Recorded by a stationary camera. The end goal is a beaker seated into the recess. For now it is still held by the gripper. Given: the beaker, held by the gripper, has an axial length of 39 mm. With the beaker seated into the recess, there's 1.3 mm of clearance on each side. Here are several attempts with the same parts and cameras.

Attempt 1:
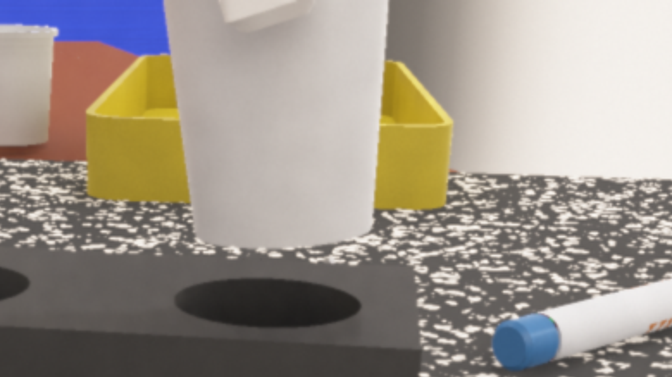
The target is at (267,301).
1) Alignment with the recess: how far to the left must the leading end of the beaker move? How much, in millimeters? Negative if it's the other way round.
2.0
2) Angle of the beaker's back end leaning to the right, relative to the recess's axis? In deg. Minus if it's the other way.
-4

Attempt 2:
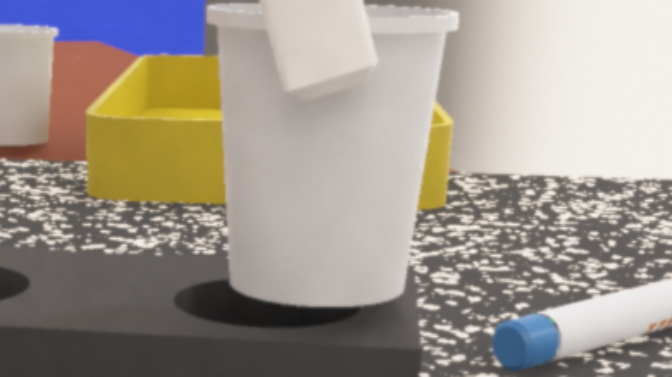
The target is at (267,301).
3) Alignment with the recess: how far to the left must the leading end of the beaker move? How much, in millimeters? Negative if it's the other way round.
7.4
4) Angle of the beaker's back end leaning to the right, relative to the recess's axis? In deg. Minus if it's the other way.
0

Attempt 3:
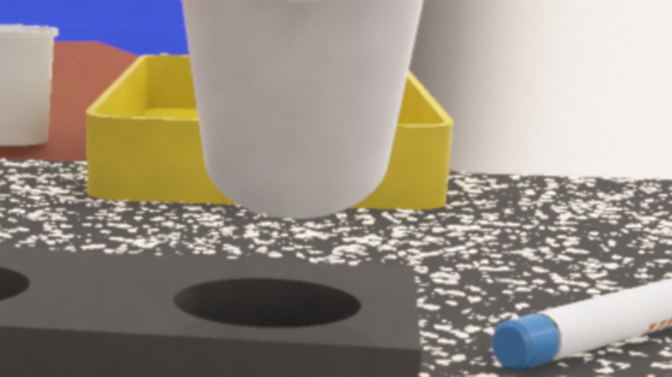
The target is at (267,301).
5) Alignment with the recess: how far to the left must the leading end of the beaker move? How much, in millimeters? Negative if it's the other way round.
3.3
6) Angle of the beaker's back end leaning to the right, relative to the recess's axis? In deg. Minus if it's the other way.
-1

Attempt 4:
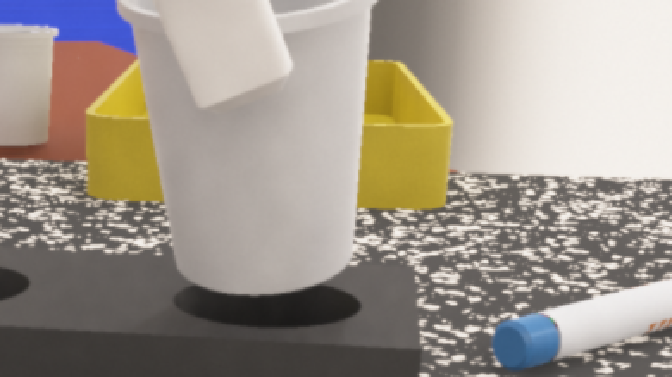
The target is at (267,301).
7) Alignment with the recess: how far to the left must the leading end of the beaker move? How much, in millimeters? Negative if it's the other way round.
-0.8
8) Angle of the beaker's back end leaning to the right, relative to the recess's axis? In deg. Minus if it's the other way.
-5

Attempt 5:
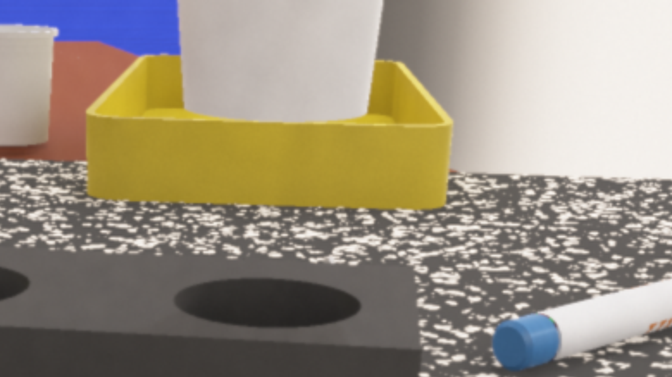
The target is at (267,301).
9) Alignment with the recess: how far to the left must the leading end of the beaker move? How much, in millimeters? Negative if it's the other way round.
0.0
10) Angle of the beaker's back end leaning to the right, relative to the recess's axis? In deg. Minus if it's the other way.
0

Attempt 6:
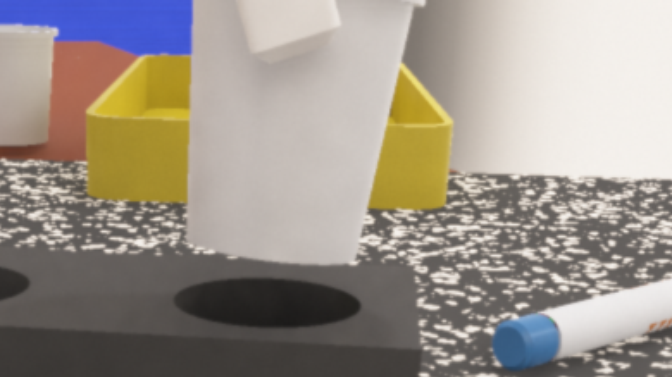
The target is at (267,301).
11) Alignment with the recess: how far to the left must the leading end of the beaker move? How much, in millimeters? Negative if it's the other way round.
0.2
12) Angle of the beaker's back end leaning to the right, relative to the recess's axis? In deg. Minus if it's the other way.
5

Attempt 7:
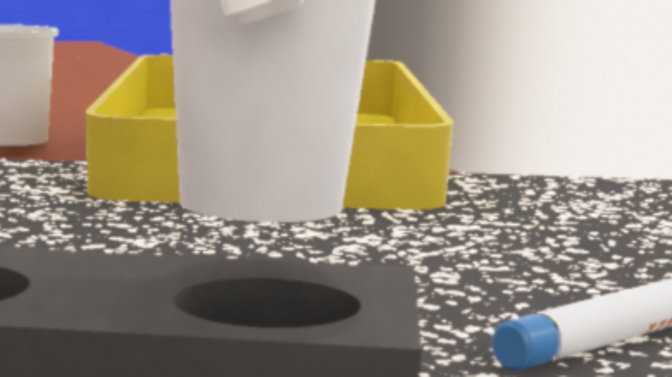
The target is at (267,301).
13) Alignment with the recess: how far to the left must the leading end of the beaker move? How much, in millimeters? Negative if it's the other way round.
-1.6
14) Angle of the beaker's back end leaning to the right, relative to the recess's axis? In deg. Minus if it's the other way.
1

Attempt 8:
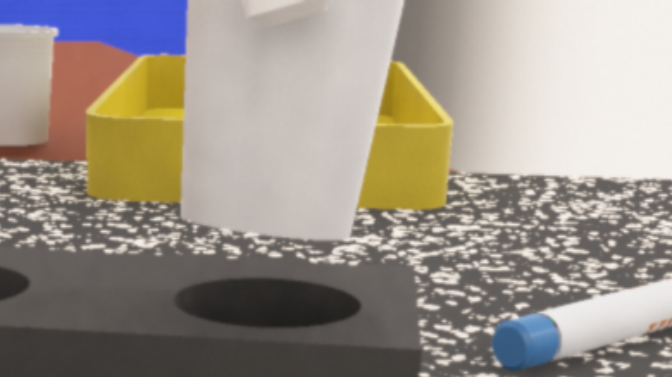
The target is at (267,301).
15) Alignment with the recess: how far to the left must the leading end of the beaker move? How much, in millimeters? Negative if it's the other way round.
-0.8
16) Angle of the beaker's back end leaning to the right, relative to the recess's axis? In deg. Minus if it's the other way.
5
